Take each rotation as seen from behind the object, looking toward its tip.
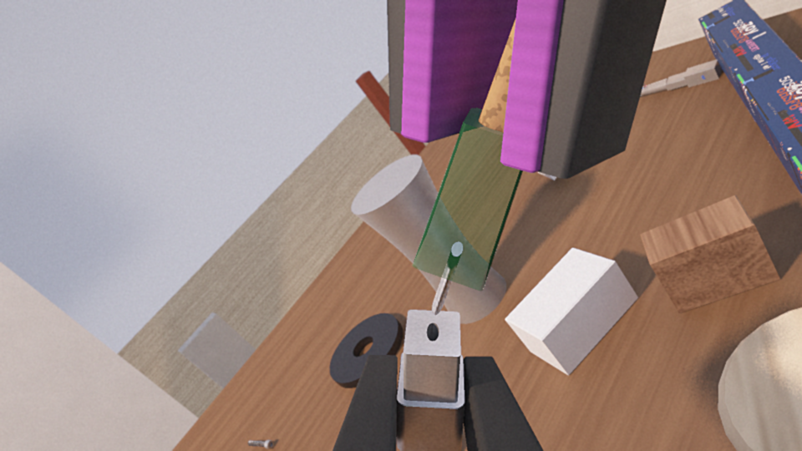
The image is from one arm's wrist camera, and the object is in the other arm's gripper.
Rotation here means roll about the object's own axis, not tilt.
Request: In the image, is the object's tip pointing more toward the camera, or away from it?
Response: Away

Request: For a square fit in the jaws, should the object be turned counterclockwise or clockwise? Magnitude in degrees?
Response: Clockwise, 29 degrees
